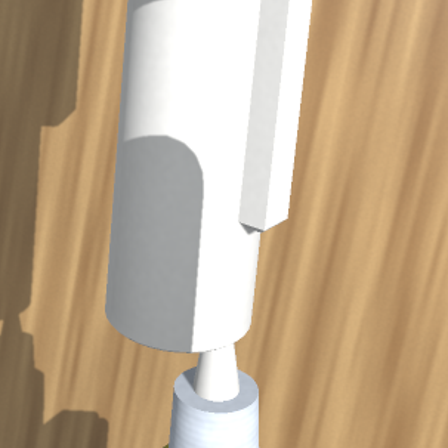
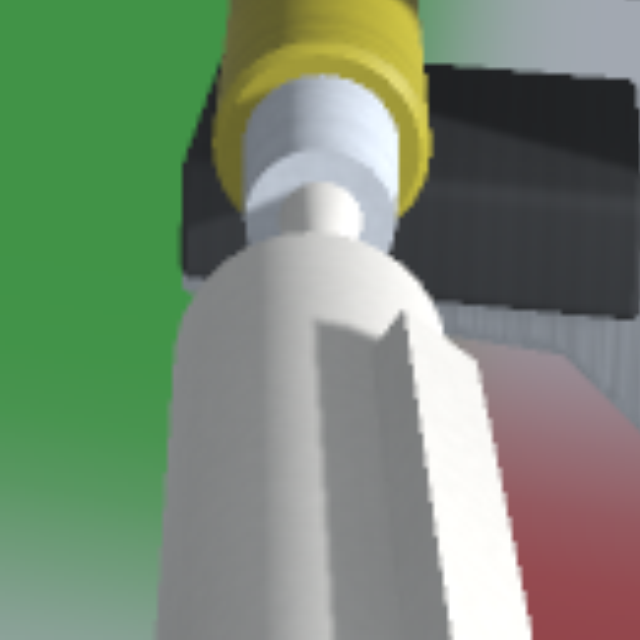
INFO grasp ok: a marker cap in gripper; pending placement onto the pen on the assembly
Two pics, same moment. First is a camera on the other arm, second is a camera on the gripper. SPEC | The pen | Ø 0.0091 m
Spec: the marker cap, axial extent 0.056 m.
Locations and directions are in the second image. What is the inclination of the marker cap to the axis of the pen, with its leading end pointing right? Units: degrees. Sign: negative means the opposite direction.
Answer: -2

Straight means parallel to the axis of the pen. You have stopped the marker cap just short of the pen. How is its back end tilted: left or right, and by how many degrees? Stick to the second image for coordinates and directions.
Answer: Right, 2°

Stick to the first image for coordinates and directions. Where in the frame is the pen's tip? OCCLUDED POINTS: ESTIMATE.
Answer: [218, 331]

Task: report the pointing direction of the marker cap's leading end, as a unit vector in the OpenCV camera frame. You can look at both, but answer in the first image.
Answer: [-0.09, 0.99, 0.15]

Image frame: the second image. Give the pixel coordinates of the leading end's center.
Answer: [310, 362]

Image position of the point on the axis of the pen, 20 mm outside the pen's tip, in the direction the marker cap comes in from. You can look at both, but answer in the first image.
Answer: [226, 126]

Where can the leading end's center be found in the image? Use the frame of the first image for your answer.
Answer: [177, 313]

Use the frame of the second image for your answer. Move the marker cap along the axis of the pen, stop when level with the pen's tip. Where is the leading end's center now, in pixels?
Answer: [311, 346]

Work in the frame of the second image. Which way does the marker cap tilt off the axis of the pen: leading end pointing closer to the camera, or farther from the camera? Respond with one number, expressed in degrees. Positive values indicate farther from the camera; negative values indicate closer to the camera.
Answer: 3

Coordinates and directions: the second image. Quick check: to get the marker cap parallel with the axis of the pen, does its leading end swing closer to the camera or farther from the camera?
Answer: Closer

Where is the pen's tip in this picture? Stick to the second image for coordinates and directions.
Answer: [319, 275]

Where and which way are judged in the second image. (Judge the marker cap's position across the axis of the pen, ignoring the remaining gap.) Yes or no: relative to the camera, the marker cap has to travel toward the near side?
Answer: Yes

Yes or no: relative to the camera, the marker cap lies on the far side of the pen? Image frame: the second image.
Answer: Yes

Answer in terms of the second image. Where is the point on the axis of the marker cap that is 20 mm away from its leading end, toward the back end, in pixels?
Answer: [323, 598]

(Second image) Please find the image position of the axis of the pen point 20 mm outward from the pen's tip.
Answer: [315, 513]

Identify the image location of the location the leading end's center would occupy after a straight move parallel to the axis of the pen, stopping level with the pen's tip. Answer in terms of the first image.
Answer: [177, 328]

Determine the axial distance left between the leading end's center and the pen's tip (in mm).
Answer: 1.5 mm

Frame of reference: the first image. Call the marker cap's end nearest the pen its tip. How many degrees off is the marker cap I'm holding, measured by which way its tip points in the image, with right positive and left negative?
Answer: -3°

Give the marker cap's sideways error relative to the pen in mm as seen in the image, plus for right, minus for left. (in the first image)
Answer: -3.9 mm

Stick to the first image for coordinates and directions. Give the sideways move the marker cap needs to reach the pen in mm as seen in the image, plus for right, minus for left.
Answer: +3.9 mm

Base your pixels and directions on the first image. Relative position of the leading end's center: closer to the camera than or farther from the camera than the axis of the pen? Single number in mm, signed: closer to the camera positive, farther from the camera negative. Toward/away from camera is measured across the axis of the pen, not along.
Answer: -0.1
